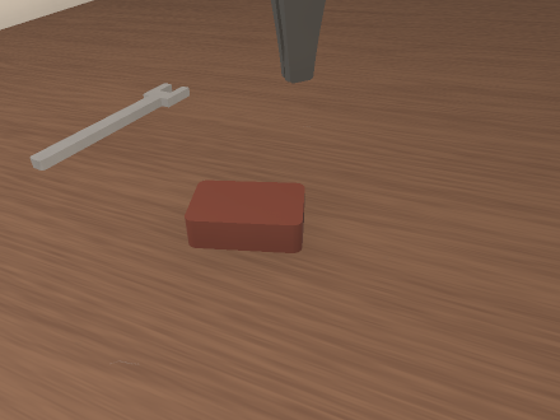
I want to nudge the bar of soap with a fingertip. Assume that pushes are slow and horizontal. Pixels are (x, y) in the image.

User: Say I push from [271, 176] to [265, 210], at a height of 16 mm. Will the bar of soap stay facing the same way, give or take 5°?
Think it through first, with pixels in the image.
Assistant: In the image, it goes mostly down.
The center of mass is at [247, 214]. Projected to the push's height, it's at [247, 209].
The push's line passes right of the center of mass.
Pushing down, right of the center of mass, turns it clockwise.
Answer: No.
